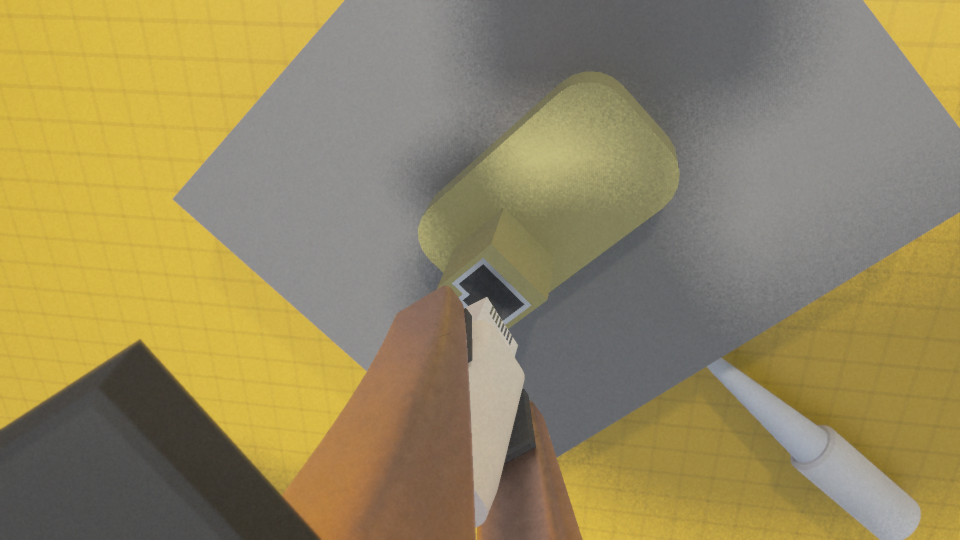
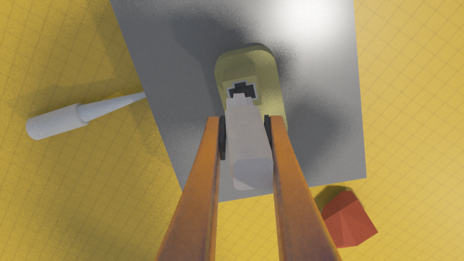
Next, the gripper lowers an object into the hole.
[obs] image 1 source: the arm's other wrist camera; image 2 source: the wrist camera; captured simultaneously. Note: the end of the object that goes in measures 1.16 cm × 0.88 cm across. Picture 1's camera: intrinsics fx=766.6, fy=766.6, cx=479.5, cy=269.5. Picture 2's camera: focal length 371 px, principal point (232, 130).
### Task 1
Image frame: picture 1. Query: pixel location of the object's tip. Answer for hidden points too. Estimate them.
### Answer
(488, 327)
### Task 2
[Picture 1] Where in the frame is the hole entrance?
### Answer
(491, 294)
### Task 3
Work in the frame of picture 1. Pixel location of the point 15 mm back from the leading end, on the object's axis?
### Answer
(474, 364)
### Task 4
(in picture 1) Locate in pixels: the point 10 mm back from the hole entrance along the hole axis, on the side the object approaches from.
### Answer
(483, 319)
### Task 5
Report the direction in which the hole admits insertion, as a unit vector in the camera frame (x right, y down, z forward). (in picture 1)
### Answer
[0.17, -0.47, 0.86]
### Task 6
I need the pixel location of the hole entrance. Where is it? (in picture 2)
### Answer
(242, 93)
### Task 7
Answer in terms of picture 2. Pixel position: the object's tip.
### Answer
(238, 103)
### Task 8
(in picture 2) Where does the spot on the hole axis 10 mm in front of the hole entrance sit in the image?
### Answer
(242, 102)
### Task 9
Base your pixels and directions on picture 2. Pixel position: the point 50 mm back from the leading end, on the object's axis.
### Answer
(252, 170)
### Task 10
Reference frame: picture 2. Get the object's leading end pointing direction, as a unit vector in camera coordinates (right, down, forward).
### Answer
[-0.08, -0.54, 0.84]
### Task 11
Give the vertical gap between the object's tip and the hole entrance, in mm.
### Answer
11.0 mm
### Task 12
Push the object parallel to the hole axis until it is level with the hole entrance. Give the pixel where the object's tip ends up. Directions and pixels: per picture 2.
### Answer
(239, 94)
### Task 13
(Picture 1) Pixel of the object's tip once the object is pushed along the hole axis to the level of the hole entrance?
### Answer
(496, 299)
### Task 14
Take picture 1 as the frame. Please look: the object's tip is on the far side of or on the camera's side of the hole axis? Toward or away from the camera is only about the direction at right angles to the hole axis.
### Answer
Far side
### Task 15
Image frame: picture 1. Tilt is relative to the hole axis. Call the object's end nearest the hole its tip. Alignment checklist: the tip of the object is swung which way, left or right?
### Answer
right
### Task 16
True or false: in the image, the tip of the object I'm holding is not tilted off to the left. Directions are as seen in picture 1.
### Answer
True
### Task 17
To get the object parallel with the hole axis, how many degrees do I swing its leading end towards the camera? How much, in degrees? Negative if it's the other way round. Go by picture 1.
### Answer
7
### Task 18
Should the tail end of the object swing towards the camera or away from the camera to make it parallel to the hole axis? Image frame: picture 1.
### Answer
Away
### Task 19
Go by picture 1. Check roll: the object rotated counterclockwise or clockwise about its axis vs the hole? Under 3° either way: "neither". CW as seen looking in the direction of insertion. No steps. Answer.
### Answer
Clockwise
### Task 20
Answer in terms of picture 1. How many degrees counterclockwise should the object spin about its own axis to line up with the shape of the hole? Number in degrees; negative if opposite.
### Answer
12
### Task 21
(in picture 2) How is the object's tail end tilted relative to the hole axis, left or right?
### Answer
Right
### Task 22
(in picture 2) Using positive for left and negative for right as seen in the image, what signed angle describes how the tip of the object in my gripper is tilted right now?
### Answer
6°
